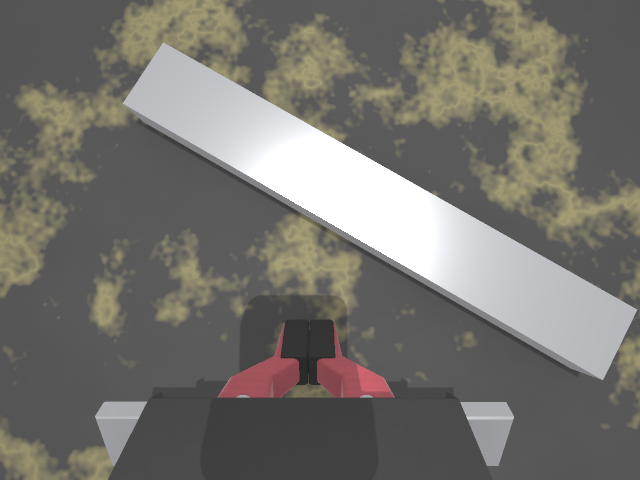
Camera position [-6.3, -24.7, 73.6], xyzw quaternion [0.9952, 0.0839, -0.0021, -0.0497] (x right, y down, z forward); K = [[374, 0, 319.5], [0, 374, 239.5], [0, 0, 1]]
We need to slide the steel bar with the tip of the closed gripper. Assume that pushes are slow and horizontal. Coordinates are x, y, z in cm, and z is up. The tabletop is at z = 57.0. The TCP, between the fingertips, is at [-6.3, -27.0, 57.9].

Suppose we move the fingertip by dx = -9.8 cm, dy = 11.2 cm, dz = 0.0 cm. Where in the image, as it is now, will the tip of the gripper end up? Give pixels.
[135, 41]

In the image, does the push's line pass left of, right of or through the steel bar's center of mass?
Left of it

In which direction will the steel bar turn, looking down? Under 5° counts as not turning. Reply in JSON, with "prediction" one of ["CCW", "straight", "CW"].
{"prediction": "CW"}

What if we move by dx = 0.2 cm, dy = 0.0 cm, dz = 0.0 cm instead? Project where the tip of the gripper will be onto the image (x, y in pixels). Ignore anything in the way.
[313, 333]

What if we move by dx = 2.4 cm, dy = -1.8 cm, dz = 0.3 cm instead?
[360, 388]
